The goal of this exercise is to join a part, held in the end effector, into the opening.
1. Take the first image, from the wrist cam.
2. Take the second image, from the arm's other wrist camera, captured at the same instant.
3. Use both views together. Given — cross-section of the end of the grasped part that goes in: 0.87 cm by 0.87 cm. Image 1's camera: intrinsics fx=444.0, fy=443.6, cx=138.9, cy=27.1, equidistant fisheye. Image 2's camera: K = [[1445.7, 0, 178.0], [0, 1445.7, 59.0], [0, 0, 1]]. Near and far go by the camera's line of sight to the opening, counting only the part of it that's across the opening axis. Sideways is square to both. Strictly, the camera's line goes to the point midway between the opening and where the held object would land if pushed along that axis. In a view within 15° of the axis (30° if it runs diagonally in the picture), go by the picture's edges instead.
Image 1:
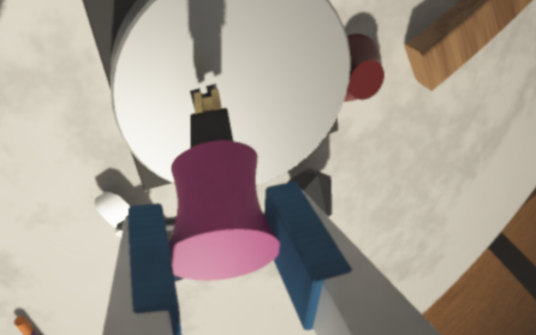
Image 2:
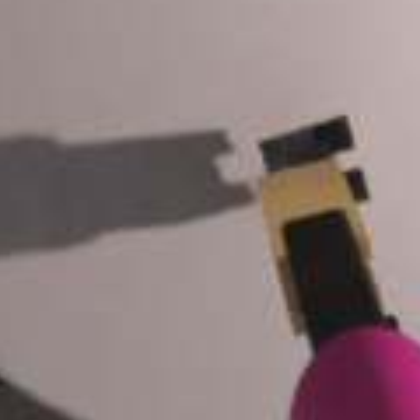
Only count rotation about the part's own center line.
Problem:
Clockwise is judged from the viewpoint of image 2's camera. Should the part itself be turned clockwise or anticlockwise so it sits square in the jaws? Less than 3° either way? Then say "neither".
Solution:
clockwise

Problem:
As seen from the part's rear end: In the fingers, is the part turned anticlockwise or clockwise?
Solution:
anticlockwise
